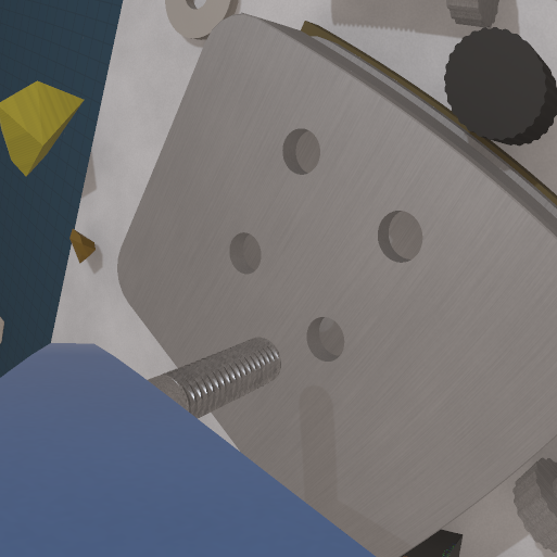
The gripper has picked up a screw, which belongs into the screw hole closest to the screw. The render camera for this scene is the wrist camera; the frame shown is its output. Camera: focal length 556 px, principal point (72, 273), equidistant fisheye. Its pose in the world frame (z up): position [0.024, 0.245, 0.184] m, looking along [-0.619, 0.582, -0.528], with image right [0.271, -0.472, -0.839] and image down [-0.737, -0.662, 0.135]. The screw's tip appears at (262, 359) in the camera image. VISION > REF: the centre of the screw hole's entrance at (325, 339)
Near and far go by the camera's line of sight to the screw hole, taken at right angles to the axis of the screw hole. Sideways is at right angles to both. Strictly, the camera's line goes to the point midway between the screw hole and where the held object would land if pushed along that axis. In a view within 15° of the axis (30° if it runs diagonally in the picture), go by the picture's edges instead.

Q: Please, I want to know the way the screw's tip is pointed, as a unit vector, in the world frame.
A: [-0.03, 0.06, -1.00]
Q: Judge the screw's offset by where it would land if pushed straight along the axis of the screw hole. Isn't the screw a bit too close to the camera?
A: No
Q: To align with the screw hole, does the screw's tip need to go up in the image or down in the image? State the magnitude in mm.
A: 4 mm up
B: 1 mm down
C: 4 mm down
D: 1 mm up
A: B
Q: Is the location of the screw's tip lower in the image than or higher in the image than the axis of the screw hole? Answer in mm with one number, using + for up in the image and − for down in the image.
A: 1
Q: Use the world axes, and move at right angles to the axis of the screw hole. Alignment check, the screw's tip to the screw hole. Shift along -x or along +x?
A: +x
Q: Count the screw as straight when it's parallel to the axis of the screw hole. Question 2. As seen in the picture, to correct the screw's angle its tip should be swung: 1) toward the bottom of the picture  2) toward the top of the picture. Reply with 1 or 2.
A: 1
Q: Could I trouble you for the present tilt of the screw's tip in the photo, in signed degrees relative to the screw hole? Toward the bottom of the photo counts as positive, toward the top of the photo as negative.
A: -2°
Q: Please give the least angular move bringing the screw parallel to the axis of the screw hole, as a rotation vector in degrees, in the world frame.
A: [-3, -2, 0]
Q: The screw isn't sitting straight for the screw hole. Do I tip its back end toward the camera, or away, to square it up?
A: Away
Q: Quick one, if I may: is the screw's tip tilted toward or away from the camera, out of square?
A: Away
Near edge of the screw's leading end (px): (279, 352)
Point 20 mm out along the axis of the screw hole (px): (282, 357)
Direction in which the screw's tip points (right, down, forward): [0.80, -0.15, 0.58]
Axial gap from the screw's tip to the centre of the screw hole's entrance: 23 mm
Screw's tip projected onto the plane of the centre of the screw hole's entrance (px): (313, 339)
